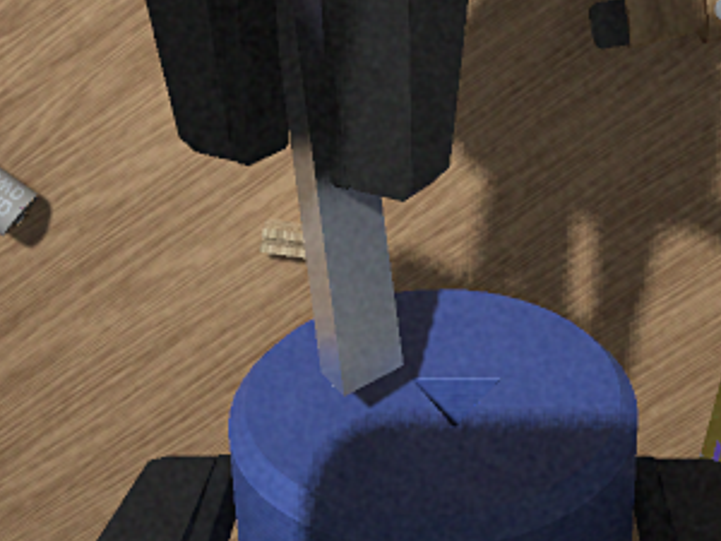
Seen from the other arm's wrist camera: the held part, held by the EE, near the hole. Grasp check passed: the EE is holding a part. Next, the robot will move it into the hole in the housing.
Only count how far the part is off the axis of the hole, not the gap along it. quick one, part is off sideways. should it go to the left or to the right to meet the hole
to the right
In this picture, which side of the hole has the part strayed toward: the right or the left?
It has strayed toward the left.
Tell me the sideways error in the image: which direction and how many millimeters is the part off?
Left, 8.9 mm
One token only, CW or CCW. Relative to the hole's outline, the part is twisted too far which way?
CW
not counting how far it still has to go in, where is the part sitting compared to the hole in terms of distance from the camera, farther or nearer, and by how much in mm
nearer, 3.1 mm
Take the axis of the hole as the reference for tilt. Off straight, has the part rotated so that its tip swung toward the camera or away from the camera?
Toward the camera
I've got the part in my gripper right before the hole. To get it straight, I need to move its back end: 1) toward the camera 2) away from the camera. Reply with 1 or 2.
1
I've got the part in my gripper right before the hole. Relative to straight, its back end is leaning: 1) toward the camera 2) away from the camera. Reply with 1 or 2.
2
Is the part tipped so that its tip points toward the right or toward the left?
Its tip points toward the right.
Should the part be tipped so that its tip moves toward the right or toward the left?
Its tip should move toward the left.
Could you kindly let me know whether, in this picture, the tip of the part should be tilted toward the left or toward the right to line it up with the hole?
The tip should be tilted toward the left.
